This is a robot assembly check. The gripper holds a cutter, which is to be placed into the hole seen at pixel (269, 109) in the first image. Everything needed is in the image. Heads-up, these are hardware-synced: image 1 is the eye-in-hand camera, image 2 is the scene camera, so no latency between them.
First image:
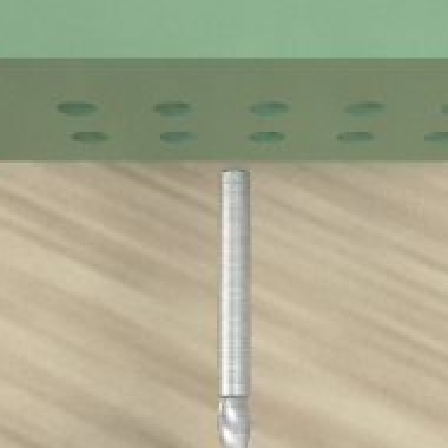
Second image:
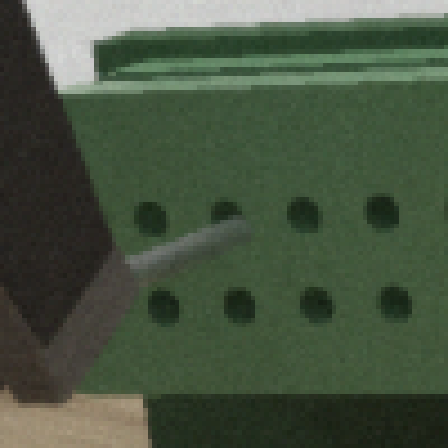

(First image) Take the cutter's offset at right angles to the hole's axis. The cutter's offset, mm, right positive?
-3.9 mm
